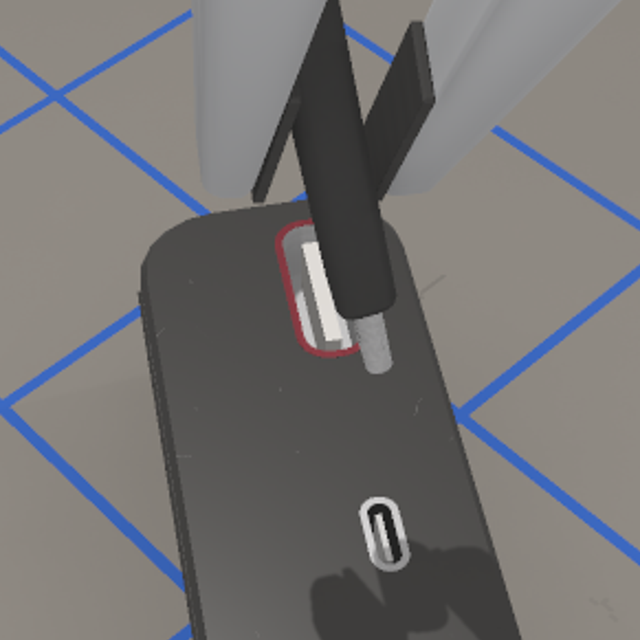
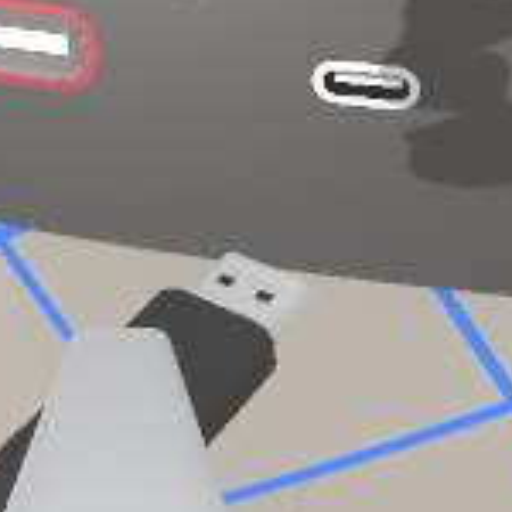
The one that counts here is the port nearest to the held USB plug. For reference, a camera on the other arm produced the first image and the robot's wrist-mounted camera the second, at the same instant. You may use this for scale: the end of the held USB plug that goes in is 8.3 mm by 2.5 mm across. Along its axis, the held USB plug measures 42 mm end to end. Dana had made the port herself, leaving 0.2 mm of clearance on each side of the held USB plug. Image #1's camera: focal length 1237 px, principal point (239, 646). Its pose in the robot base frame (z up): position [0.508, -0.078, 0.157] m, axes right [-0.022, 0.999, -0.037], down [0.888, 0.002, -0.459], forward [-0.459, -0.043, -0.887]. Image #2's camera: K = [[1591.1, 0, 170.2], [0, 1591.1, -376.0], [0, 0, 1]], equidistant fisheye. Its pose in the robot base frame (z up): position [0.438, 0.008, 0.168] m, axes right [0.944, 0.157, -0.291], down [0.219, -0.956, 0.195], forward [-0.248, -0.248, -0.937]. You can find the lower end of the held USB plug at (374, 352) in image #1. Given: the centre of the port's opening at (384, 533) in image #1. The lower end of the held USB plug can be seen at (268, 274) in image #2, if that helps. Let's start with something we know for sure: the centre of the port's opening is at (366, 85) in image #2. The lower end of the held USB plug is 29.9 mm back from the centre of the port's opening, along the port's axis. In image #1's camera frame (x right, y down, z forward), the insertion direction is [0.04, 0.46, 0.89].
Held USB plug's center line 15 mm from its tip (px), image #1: (343, 210)
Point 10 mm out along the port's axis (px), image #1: (390, 484)
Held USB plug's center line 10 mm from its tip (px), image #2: (197, 351)
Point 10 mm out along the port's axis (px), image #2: (345, 134)
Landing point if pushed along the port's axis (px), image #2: (341, 105)
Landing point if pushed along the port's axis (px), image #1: (359, 520)

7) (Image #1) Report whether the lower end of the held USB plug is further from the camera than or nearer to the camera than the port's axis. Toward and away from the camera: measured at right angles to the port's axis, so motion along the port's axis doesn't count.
Further

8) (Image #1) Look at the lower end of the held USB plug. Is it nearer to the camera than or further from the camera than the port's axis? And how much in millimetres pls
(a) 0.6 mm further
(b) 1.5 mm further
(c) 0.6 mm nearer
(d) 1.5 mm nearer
b

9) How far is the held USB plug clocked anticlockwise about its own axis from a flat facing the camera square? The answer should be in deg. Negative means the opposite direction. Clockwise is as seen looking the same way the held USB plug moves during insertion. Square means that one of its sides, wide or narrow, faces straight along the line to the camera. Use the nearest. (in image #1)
3.3

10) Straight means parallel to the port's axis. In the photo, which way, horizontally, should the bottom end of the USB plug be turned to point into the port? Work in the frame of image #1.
Left

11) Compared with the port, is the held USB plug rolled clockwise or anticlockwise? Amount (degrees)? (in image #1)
Clockwise, 1.0°

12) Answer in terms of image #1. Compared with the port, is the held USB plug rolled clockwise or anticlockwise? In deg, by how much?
Clockwise, 1.0°

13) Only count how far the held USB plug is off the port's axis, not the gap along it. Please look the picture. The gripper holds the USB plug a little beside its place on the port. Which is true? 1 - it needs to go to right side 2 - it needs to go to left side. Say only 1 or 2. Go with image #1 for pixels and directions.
1

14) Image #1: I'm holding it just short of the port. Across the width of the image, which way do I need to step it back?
To the right.

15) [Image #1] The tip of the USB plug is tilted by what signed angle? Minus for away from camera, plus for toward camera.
+15.8°
